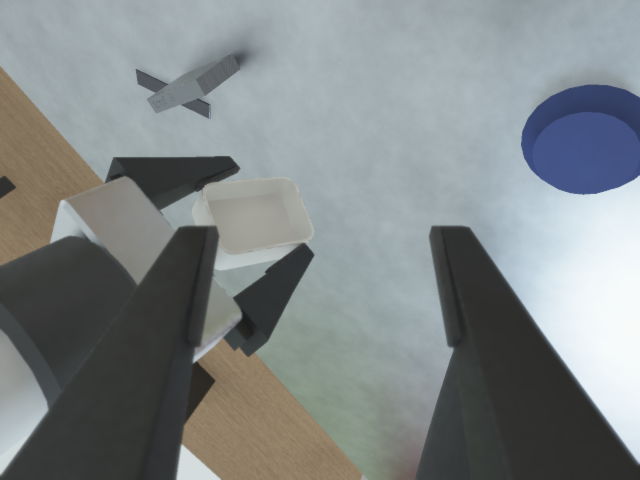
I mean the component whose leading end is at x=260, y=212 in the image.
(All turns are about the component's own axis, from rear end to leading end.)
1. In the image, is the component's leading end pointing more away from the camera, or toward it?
Toward
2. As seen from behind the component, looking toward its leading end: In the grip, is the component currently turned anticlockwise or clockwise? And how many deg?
Anticlockwise, 23°
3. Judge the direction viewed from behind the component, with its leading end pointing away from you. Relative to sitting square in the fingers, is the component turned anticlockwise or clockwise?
Anticlockwise
